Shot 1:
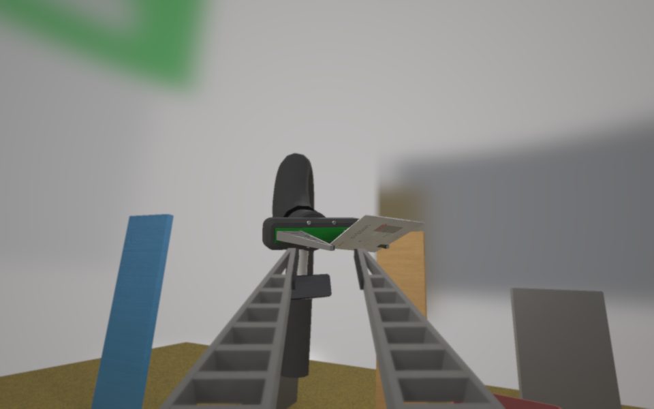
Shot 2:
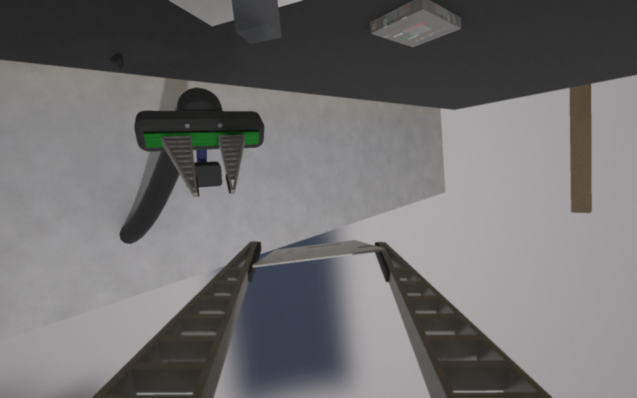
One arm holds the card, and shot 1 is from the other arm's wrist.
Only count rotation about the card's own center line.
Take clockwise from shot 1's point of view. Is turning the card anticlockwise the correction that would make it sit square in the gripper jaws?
Yes
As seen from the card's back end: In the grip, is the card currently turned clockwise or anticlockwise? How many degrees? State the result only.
Anticlockwise, 7°
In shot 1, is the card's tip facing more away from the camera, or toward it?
Toward
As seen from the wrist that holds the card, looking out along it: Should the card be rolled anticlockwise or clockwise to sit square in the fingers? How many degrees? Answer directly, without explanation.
Clockwise, 7°
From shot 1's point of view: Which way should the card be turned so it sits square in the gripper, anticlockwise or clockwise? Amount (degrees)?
Anticlockwise, 7°
